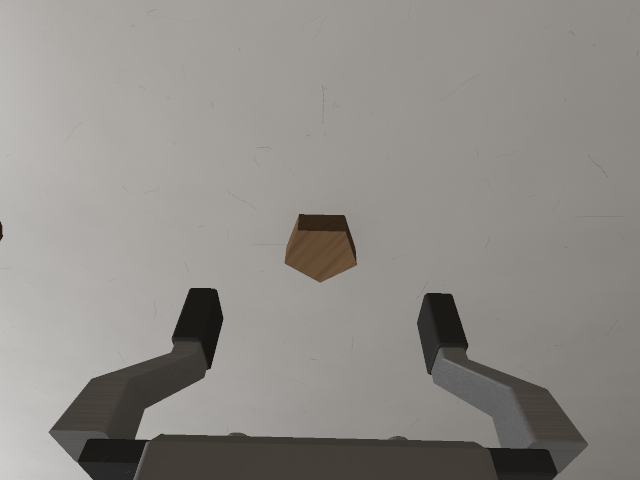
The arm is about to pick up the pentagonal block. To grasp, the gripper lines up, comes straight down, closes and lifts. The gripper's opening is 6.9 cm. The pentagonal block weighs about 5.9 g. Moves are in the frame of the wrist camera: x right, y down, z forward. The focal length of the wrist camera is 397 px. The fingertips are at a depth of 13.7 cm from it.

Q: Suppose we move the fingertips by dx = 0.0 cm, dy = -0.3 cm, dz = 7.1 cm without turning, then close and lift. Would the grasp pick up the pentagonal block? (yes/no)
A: no

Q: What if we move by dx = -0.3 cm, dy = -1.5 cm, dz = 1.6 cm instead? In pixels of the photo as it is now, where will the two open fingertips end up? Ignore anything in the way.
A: [223, 258] and [401, 262]

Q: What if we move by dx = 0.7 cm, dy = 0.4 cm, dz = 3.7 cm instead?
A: [256, 300] and [413, 303]
